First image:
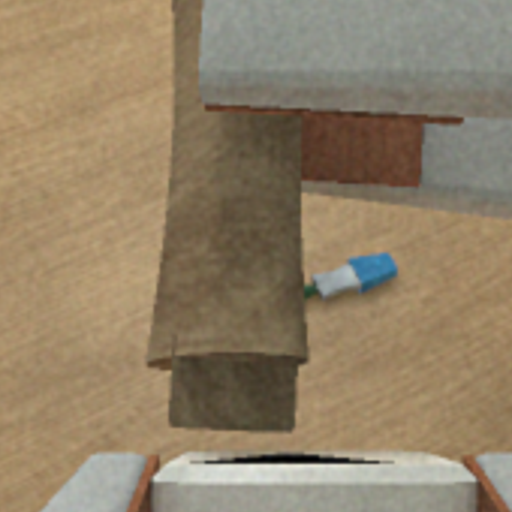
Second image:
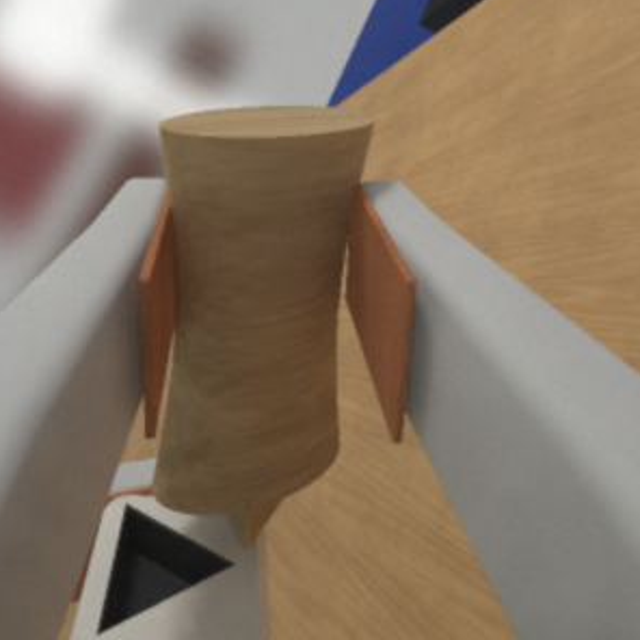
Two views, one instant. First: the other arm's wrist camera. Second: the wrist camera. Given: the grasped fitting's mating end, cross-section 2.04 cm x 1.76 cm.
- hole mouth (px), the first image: (291, 459)
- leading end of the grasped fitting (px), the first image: (218, 429)
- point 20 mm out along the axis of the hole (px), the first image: (291, 307)
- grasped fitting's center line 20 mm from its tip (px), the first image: (224, 300)
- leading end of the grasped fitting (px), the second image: (247, 502)
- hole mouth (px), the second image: (153, 562)
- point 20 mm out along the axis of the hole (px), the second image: (151, 470)
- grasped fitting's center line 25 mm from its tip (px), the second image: (254, 396)
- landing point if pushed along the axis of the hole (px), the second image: (247, 515)
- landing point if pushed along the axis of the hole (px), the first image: (218, 451)
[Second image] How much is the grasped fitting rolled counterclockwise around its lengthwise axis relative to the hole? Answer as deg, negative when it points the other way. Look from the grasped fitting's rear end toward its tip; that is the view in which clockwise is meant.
+27
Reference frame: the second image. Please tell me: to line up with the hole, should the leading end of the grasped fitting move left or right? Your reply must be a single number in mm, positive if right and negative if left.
-18.5
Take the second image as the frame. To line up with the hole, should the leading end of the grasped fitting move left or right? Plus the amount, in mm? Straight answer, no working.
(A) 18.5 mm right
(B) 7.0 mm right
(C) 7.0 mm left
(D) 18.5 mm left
D
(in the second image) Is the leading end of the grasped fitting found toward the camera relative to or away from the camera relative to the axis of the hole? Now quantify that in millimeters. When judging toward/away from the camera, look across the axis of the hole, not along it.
9.6 mm away
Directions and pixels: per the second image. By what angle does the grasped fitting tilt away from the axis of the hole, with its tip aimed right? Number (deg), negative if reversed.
-2
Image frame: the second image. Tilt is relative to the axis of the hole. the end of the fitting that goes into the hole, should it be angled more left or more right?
right
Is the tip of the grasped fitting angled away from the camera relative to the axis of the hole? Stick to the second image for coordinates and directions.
yes
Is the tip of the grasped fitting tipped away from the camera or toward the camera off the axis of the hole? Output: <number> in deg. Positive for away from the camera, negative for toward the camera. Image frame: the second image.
+3
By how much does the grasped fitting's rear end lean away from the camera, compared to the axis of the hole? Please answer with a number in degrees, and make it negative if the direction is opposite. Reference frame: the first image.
+3
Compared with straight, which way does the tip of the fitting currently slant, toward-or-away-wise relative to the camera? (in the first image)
Toward the camera
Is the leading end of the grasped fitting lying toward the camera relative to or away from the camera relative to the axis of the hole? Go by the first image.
away
